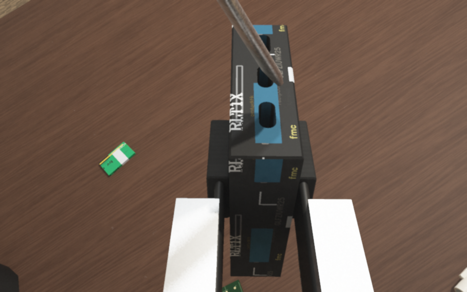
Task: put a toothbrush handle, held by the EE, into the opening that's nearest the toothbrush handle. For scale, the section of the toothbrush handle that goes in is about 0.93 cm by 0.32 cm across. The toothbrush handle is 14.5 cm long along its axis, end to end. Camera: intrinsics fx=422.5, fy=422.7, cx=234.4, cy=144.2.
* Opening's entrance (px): x=267, y=114
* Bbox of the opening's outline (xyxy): [258, 101, 276, 127]
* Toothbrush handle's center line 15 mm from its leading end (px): x=254, y=44
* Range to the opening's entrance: 13.0 cm
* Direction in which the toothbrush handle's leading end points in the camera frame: [0.47, 0.54, 0.69]
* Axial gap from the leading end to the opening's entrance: 10 mm
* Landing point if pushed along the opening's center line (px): x=274, y=106
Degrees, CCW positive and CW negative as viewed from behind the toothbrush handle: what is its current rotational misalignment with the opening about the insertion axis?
29°
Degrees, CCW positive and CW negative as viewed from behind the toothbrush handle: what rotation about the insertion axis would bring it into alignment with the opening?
-29°
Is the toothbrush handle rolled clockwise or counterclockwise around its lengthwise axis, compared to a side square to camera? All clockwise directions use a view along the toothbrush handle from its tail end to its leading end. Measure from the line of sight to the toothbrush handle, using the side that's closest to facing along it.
Counterclockwise
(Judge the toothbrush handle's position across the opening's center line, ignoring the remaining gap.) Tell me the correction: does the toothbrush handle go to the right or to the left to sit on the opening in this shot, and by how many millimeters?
To the left, 2 millimeters
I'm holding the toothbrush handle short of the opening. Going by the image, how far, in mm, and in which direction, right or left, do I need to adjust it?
2 mm, left
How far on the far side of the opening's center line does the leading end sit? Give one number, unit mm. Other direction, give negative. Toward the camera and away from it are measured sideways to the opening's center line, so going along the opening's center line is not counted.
4
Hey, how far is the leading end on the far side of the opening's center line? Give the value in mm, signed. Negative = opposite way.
4
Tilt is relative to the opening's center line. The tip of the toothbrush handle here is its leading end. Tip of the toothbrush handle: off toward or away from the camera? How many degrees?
Away, 6°
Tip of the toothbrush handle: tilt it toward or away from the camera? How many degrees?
Toward, 6°
